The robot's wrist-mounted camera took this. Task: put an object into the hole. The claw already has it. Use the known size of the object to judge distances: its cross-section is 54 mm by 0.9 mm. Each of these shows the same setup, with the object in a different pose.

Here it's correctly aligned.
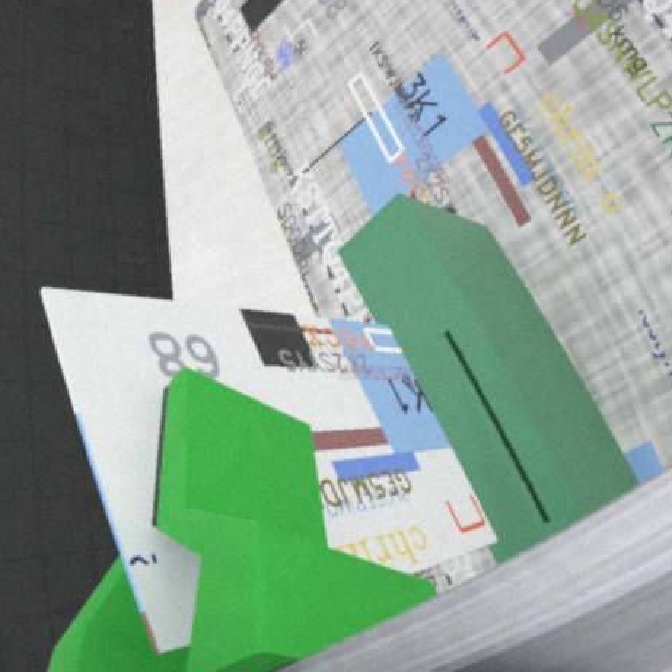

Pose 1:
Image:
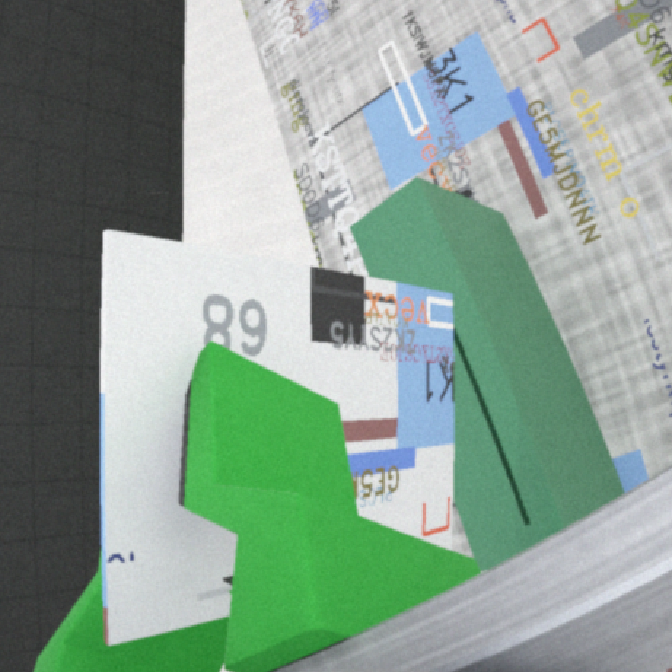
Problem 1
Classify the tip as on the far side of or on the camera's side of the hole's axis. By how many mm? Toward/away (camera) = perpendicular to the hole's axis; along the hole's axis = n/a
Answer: camera's side, 5.4 mm
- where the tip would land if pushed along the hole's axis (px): [507, 416]

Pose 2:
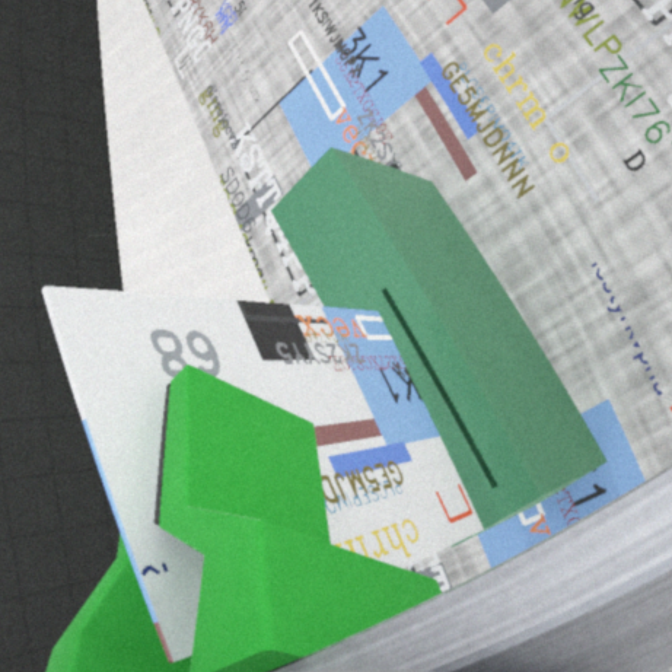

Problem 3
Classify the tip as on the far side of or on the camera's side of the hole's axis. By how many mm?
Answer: camera's side, 2.9 mm
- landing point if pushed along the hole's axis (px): [452, 413]

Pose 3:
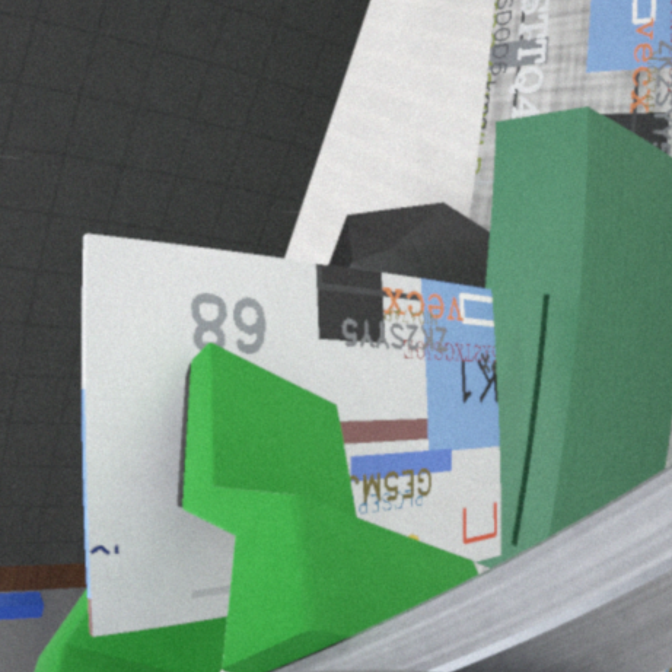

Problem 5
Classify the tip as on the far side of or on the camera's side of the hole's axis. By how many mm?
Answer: camera's side, 0.1 mm
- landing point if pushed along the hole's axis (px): [532, 422]

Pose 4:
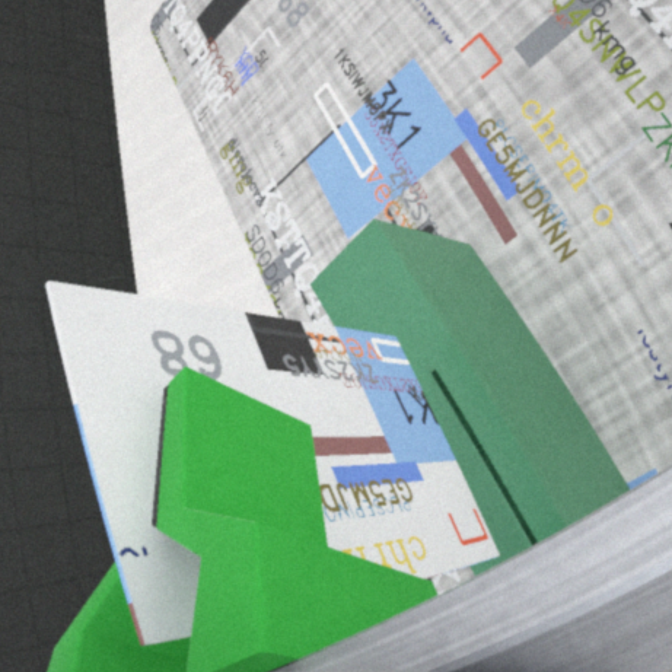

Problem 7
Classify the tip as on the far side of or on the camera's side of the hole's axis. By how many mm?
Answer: far side, 2.6 mm
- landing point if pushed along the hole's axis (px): [473, 436]

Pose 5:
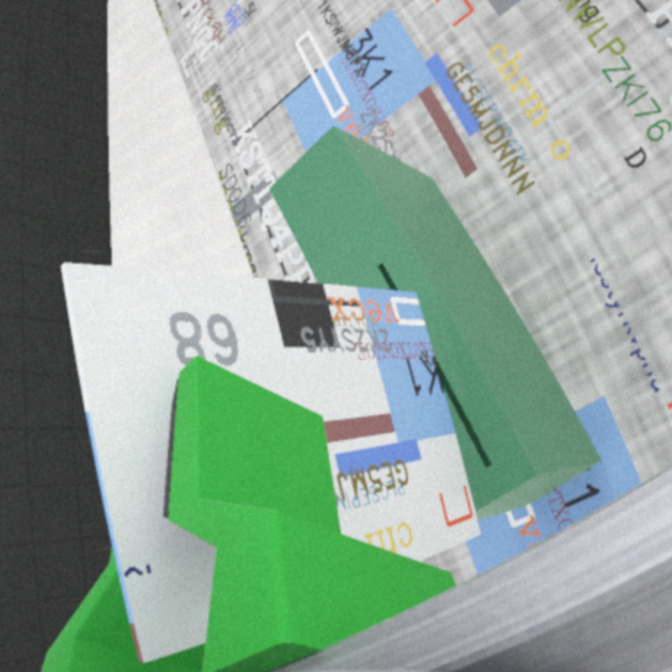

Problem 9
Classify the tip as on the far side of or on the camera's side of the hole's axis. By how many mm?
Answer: camera's side, 7.9 mm
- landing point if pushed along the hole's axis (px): [459, 412]

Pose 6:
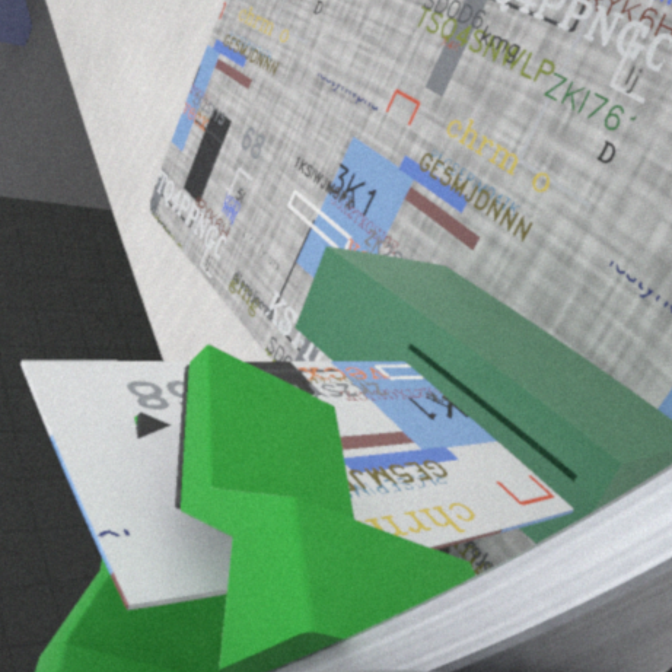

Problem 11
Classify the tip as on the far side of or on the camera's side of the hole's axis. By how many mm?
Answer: camera's side, 7.3 mm
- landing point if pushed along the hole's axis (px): [514, 426]

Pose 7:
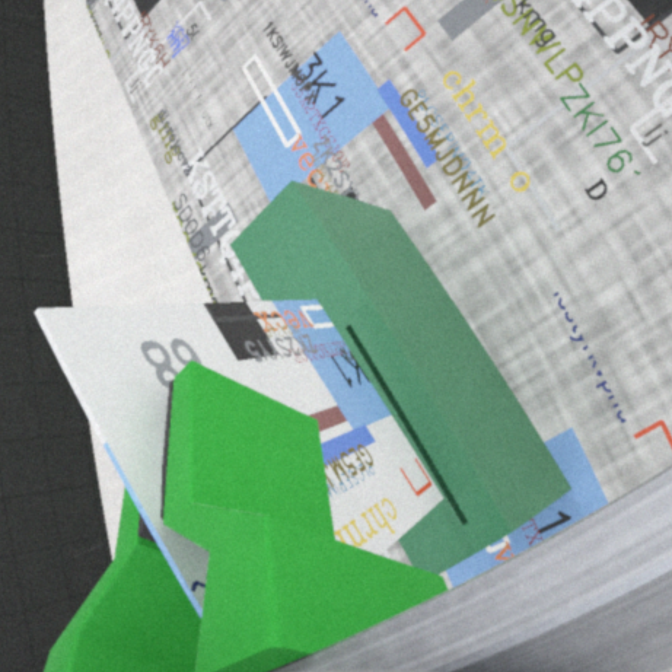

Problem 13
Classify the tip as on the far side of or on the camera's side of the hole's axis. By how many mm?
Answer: far side, 2.5 mm
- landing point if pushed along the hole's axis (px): [391, 396]
